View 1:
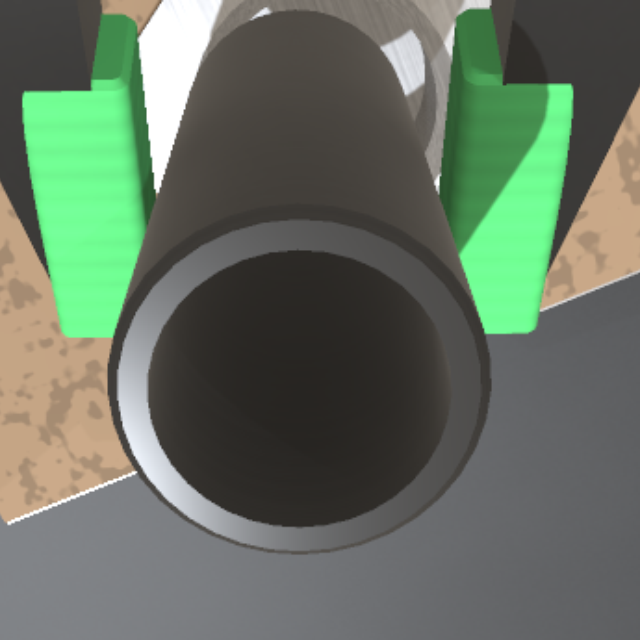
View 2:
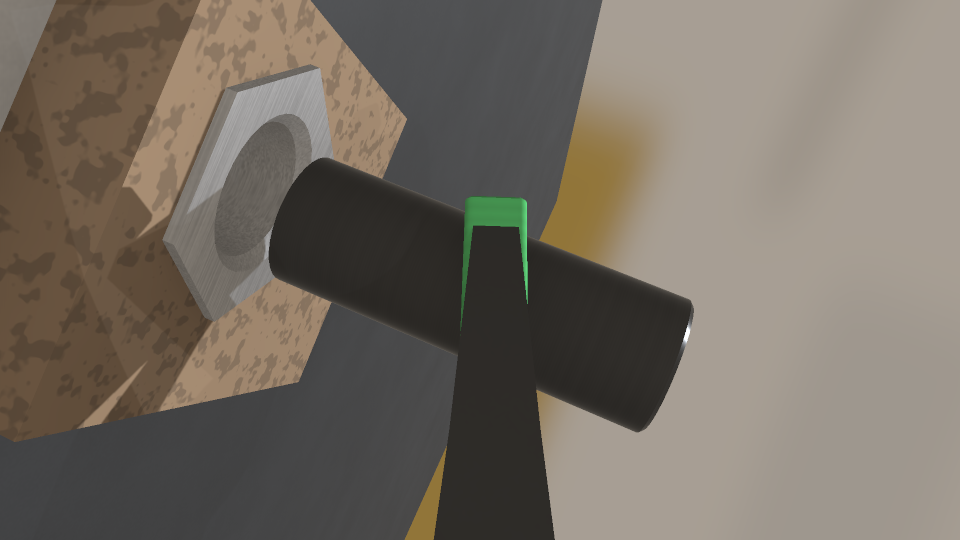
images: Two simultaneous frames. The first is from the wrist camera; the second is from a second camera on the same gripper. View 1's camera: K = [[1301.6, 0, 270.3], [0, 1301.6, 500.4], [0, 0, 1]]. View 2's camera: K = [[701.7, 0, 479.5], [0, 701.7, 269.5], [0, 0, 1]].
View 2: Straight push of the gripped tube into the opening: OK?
Not yet. Shift the gripped tube 1 mm up in the image and 3 mm closer to the camera. Then guide it straight in.
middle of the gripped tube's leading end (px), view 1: (296, 126)
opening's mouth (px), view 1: (324, 113)
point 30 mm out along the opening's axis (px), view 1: (332, 197)
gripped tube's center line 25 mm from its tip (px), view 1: (297, 201)
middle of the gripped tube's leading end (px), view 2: (306, 219)
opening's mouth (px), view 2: (267, 194)
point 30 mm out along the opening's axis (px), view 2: (433, 261)
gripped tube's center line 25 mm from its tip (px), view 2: (442, 275)
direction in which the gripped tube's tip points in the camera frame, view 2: [-0.92, -0.37, 0.15]
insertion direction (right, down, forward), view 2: [-0.92, -0.37, 0.15]
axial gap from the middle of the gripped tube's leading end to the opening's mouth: 7 mm
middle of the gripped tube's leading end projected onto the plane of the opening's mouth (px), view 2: (270, 205)
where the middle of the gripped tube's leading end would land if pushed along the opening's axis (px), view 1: (296, 110)
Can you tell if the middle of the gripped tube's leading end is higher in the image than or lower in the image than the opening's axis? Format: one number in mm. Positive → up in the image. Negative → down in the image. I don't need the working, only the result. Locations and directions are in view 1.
0
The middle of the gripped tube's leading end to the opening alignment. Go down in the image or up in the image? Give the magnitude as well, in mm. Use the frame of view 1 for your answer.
0 mm
